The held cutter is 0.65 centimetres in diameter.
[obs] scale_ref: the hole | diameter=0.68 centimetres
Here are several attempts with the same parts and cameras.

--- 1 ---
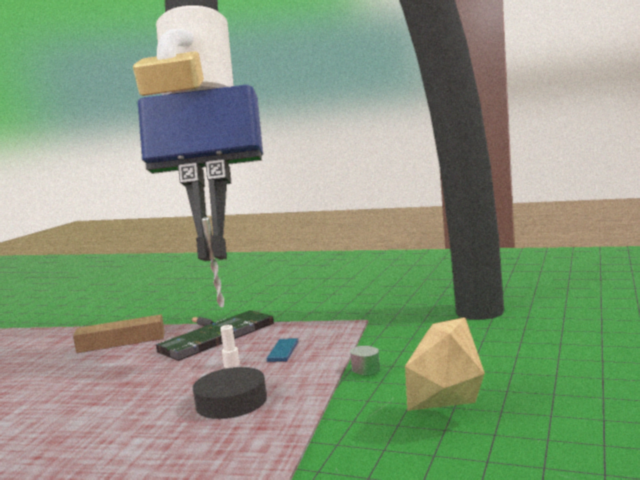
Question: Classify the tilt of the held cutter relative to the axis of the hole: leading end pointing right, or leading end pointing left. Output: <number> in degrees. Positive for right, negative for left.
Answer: 2
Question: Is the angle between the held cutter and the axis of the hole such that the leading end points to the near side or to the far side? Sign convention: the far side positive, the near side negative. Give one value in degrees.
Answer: 5
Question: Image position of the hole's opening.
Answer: x=226, y=327

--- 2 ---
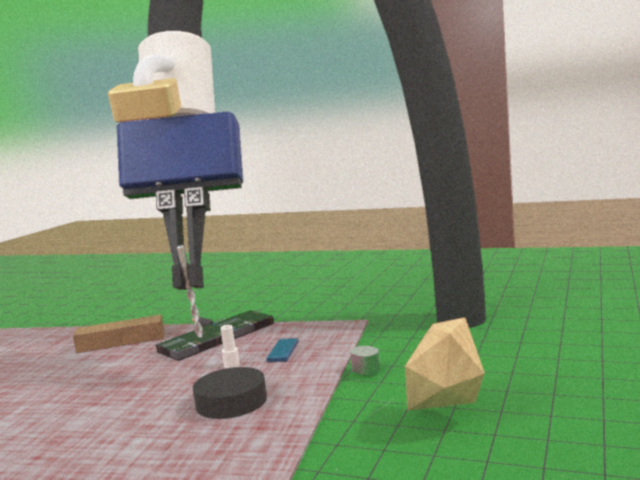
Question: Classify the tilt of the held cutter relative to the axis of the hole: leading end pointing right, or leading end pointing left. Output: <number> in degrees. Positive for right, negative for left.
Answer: 3
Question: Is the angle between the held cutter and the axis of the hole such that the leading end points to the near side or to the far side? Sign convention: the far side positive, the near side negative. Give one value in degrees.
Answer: 2
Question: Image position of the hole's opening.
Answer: x=226, y=327

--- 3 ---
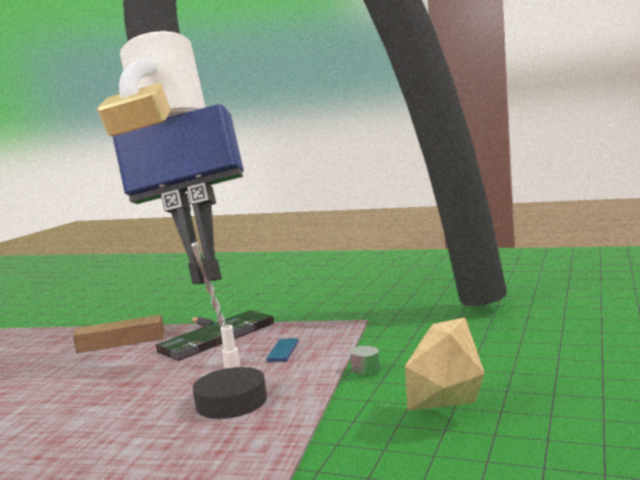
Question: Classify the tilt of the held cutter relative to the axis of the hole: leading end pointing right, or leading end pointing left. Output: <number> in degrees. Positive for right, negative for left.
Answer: 10
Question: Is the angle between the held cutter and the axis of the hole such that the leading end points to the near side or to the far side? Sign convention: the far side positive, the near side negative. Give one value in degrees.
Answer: 6
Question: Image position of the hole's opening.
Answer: x=226, y=327

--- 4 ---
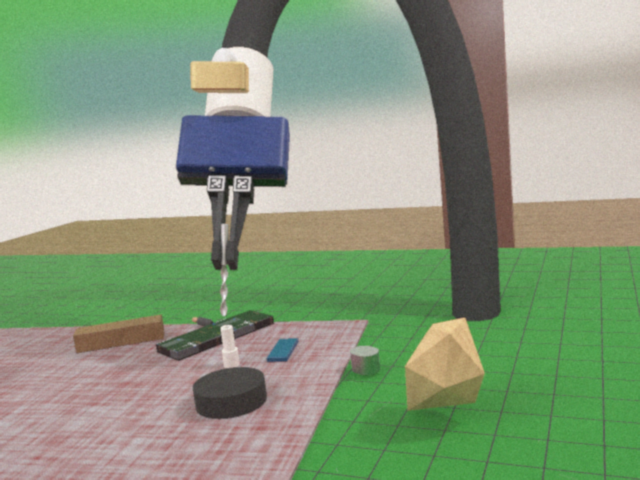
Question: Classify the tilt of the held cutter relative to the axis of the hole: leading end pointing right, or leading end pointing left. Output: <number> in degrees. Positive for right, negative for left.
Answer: -9
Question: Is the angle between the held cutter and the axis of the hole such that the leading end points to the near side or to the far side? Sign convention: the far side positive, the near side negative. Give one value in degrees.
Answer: -9
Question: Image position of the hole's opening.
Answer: x=226, y=327

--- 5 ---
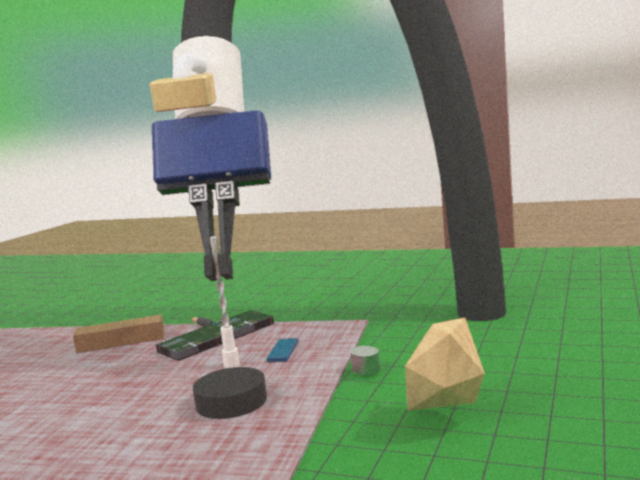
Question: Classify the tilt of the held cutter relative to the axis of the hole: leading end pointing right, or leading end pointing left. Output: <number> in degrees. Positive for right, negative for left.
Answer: 0
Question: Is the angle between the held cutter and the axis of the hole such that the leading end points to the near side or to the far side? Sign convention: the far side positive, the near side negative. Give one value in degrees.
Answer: 0
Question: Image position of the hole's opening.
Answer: x=226, y=327

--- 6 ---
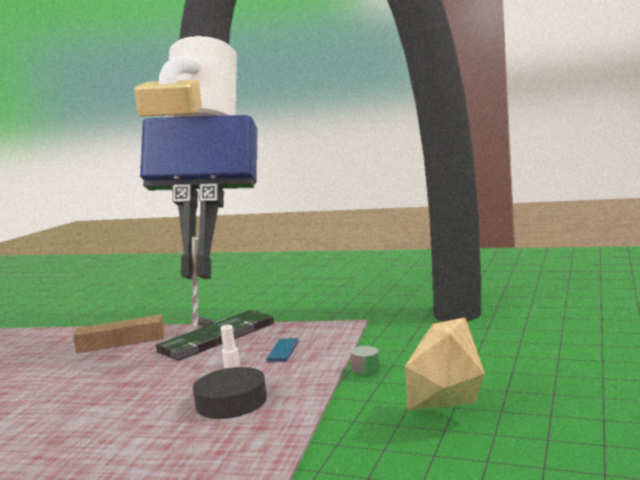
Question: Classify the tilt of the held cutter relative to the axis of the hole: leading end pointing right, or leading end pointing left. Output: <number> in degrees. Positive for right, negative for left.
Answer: -9
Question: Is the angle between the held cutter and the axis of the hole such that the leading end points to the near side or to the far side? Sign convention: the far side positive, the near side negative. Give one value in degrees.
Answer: 2
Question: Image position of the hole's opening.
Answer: x=226, y=327

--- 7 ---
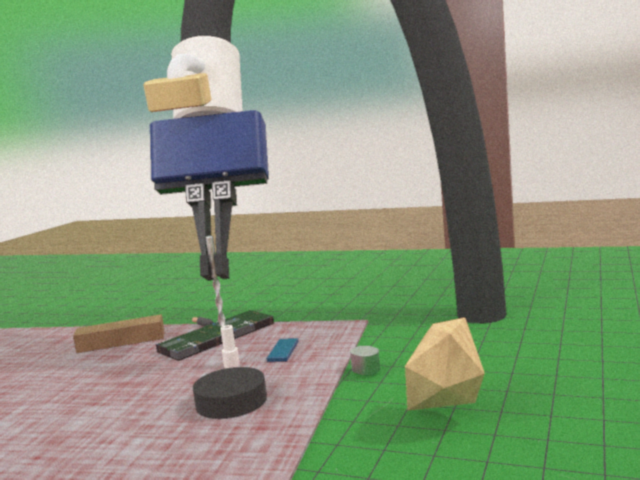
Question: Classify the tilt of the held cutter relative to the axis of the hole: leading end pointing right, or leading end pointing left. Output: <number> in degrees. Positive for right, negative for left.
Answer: 0
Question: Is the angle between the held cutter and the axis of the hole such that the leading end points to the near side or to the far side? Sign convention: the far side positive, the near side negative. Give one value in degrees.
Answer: 0
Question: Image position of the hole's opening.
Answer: x=226, y=327
